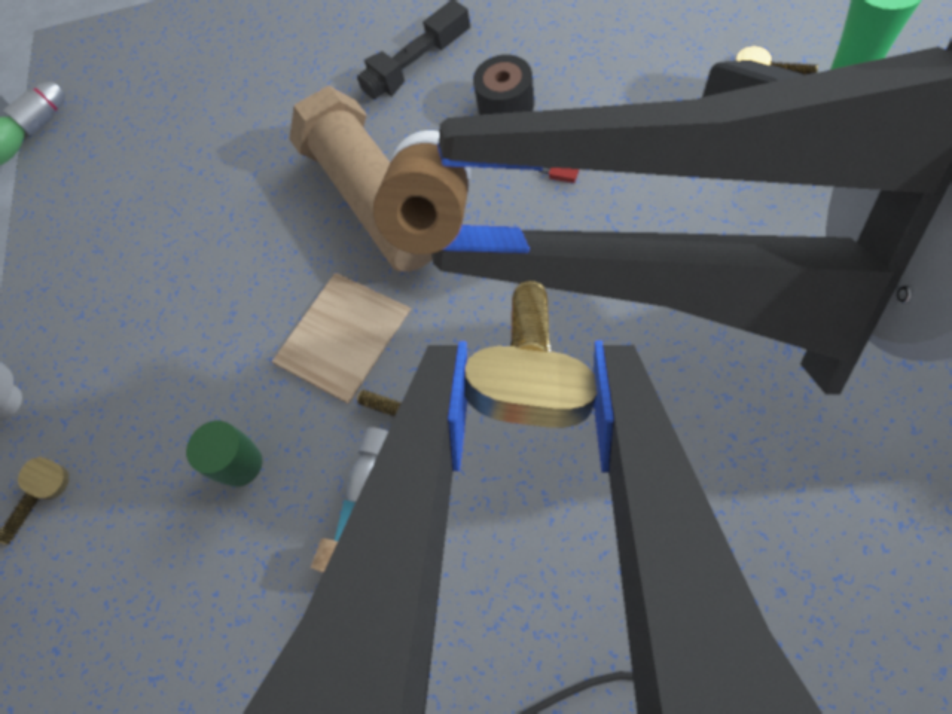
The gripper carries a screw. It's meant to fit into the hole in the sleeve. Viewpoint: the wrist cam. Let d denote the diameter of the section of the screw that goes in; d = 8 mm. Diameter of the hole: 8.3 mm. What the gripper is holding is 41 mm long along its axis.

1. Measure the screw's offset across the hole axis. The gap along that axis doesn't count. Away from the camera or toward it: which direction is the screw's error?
Away from the camera.
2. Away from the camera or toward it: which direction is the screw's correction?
Toward the camera.
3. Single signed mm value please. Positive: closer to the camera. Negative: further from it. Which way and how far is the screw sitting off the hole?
-10.3
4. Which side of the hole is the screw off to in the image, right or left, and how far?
Right, 27.2 mm
